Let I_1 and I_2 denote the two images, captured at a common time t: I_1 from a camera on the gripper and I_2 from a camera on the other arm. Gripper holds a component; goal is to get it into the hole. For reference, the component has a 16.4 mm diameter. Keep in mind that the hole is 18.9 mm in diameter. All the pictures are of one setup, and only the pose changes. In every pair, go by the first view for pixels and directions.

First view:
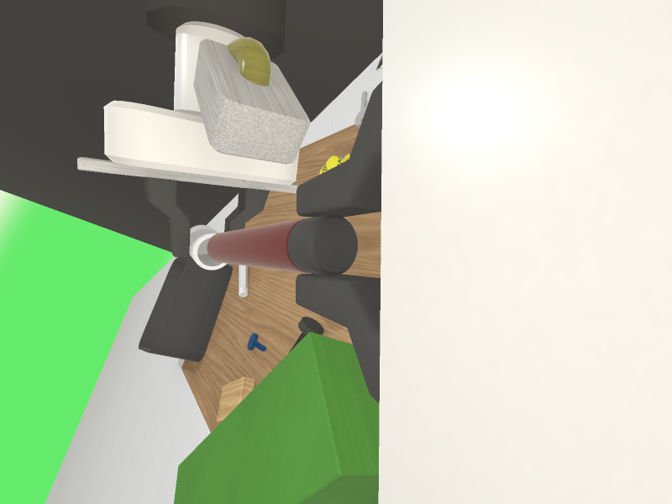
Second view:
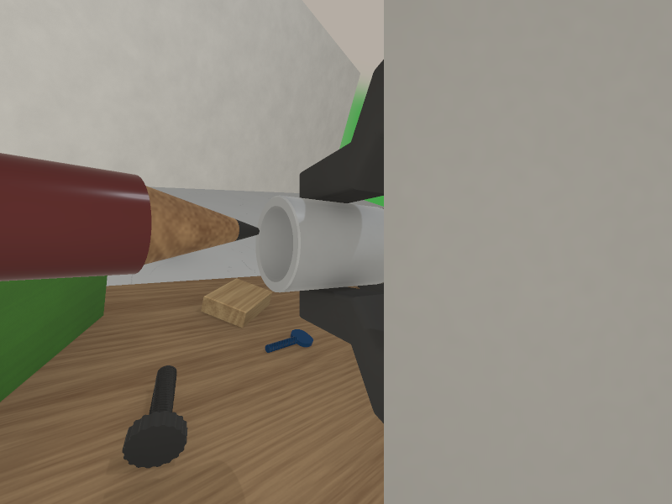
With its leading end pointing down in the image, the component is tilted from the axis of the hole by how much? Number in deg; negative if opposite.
12.4
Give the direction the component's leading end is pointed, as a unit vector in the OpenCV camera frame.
[-0.57, 0.00, 0.82]

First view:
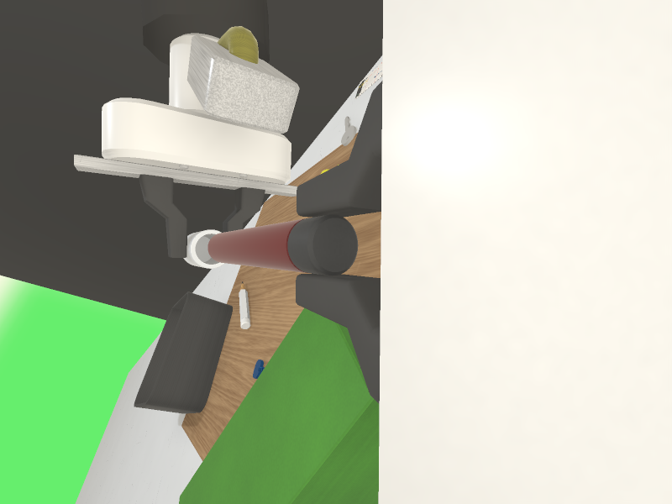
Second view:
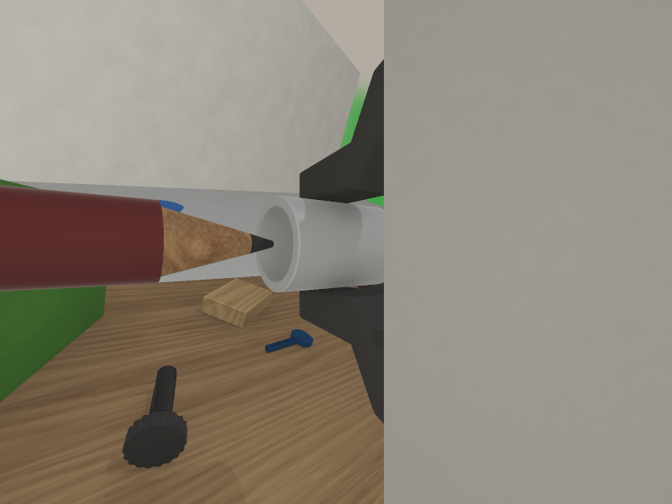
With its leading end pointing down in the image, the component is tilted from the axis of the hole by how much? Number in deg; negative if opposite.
0.0
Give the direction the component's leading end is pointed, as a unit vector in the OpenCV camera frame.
[-0.57, 0.00, 0.82]

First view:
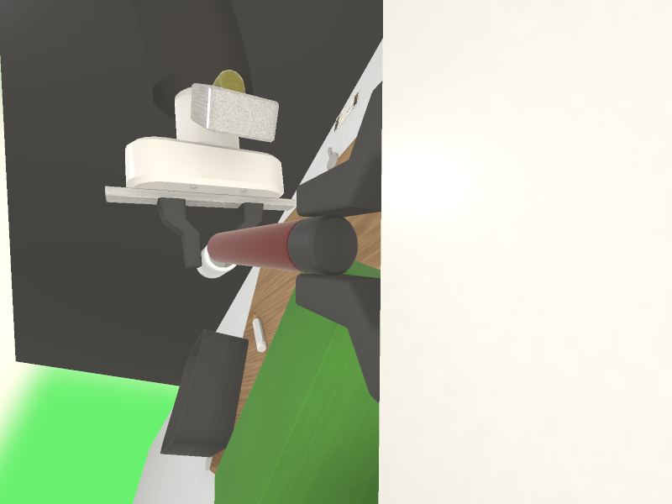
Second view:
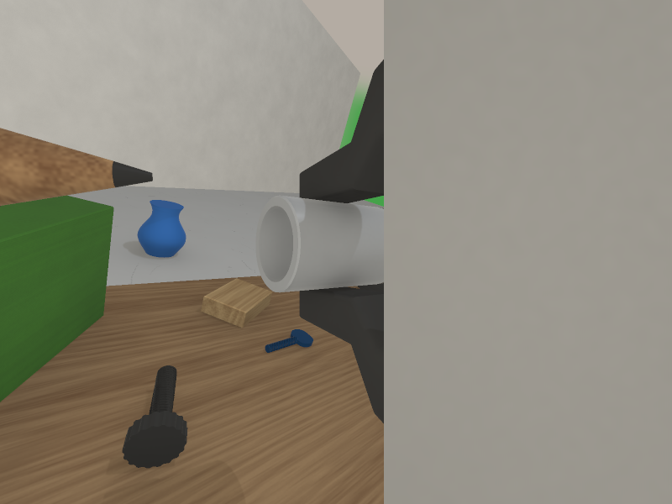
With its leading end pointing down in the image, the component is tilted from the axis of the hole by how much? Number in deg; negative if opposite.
-12.0
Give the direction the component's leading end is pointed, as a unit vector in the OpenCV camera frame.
[-0.57, 0.00, 0.82]

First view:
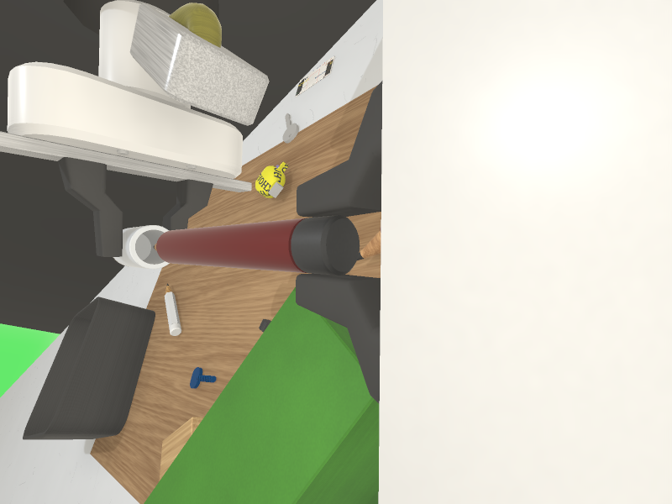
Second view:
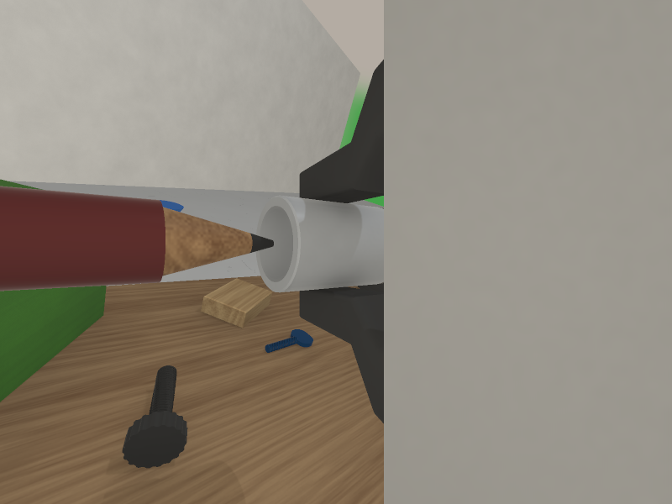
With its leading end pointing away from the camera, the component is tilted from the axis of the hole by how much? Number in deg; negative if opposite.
0.0
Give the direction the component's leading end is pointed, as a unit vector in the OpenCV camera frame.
[-0.76, -0.01, 0.65]

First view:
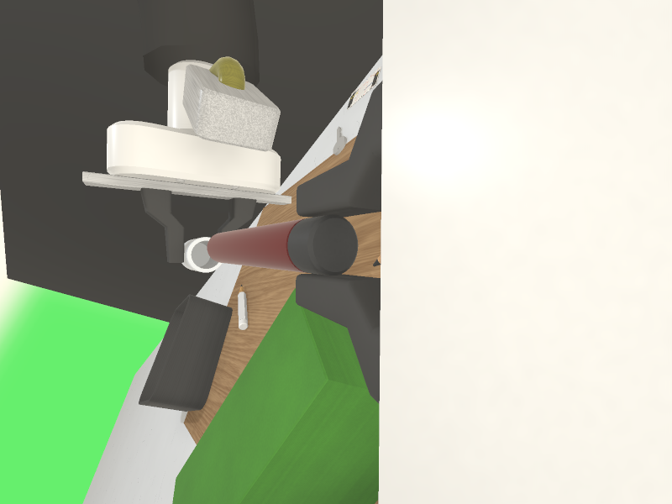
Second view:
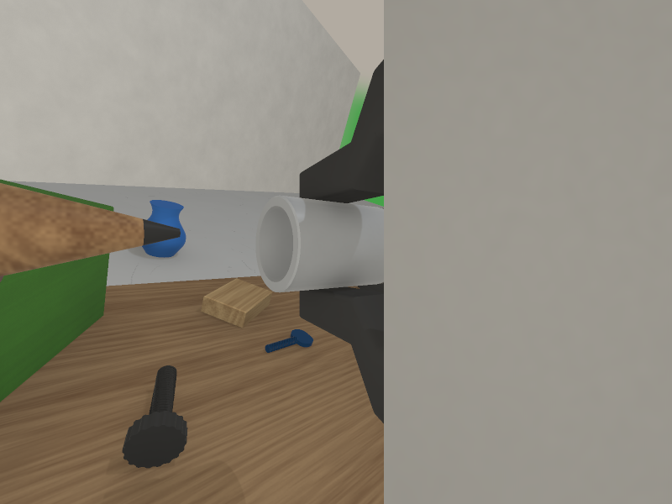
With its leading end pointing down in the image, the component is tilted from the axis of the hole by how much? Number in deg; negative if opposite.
-0.6
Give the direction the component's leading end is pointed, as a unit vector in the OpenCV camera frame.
[-0.57, 0.00, 0.82]

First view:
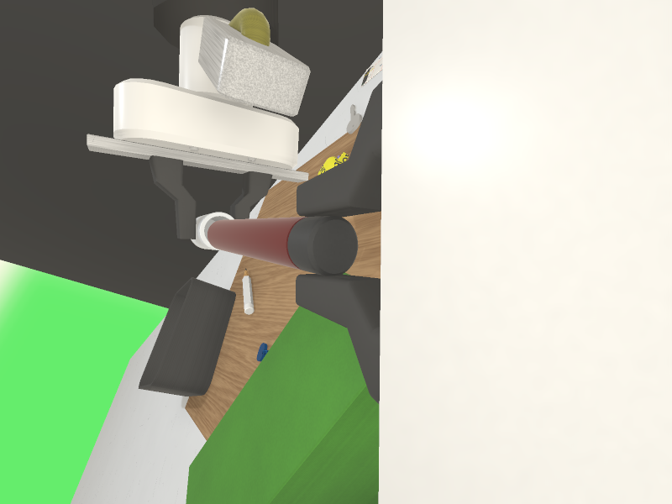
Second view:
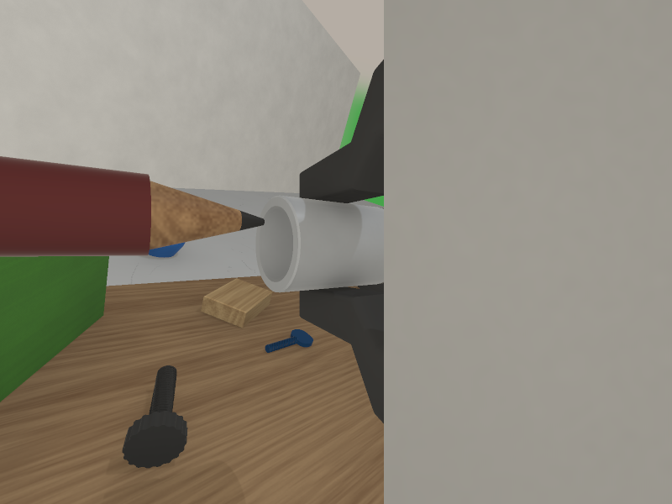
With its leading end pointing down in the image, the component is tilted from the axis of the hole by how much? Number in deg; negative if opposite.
-2.3
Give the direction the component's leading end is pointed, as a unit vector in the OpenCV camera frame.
[-0.57, -0.07, 0.82]
